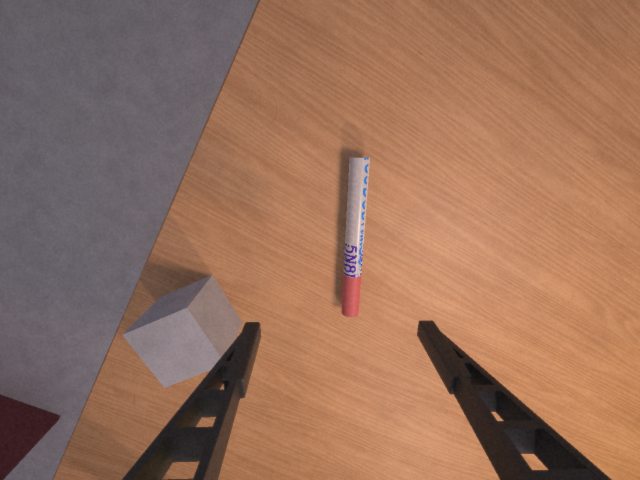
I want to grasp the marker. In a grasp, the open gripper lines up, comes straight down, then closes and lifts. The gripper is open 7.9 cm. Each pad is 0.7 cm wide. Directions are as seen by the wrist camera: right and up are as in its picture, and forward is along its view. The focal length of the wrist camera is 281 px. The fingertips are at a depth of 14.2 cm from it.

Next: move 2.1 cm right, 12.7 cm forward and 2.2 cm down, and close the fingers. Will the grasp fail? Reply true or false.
false

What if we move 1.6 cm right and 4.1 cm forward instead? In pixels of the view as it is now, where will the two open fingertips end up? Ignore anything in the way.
[298, 309] and [419, 308]

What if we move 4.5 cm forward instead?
[275, 307] and [394, 306]

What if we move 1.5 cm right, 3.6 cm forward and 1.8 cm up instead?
[296, 282] and [421, 281]

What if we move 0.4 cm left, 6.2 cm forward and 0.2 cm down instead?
[273, 304] and [381, 303]

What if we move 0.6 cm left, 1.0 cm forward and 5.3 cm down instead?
[253, 422] and [400, 419]

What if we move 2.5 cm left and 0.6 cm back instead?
[205, 334] and [369, 332]

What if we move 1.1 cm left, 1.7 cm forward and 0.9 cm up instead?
[248, 303] and [388, 302]

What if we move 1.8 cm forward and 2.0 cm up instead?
[267, 284] and [406, 283]
